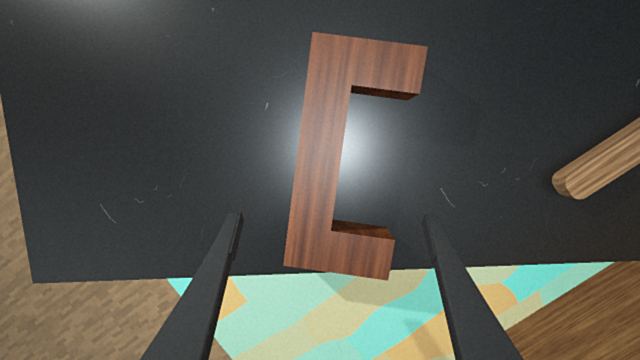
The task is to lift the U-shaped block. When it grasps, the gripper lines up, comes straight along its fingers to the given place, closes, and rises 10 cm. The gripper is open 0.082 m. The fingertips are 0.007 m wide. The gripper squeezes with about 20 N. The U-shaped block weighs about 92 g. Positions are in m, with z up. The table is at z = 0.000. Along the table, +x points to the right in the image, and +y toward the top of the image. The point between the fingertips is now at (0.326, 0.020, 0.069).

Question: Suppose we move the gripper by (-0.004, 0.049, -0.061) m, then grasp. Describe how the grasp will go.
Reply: It's held firmly, and lifts cleanly.

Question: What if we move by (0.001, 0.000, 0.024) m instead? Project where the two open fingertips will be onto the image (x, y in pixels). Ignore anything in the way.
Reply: (228, 229) and (443, 232)

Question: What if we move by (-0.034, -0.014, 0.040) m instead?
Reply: (113, 282) and (352, 287)

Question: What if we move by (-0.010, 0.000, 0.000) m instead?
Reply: (220, 215) and (400, 217)

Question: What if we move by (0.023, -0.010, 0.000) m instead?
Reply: (293, 237) and (474, 239)

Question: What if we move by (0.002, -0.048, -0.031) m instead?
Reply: (263, 283) and (407, 286)

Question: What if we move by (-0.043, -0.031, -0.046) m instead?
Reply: (197, 246) and (329, 248)

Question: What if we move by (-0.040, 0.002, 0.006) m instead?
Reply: (149, 214) and (334, 216)

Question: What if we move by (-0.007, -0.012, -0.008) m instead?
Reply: (234, 236) and (402, 238)
